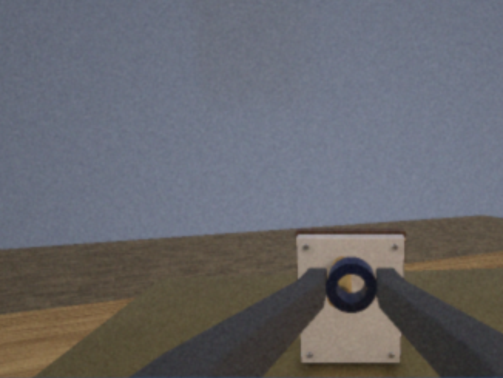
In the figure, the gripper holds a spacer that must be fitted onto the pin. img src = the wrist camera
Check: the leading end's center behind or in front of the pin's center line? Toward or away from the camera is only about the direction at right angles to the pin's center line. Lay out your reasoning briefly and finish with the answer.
Leading end at (351, 279), pin at (338, 298)
Gap along the axis ≈ 3.9 mm
Pushed straight on, it lands at (351, 277)
Its miss has a component of 22.3 px toward the viewer
Scale that way ≈ 2.19 px/mm
Offset = 22.3 / 2.19 = 10.2 mm
Answer: In front
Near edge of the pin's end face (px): (339, 291)
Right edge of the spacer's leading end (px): (374, 280)
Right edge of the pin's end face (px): (346, 299)
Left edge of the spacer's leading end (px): (327, 278)
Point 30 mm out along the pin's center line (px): (336, 327)
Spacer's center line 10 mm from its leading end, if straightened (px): (351, 287)
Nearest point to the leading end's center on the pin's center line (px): (338, 301)
